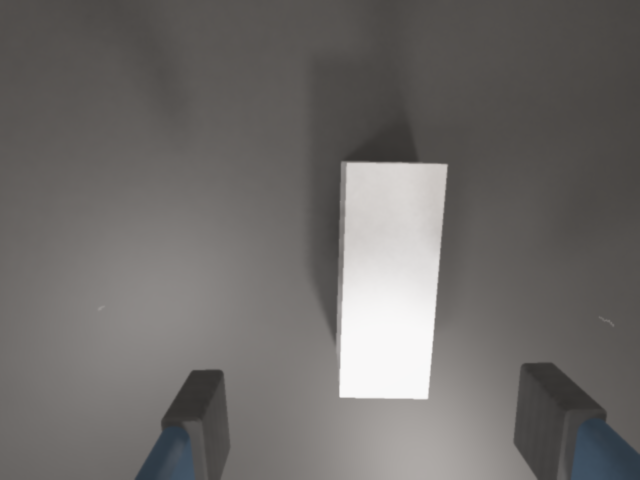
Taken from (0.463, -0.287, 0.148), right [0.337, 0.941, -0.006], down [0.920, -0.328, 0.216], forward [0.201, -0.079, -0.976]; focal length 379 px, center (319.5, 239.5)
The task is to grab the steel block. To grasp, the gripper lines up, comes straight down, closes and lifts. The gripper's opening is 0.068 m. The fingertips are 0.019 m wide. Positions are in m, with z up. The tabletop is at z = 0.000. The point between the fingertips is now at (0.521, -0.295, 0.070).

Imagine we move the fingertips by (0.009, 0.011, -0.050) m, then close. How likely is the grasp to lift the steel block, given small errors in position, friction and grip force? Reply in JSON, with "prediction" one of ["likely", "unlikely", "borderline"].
{"prediction": "likely"}

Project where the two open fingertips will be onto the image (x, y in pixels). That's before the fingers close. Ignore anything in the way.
(298, 331) and (483, 327)

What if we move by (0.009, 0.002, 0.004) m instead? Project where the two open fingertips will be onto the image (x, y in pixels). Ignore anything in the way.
(247, 452) and (544, 447)
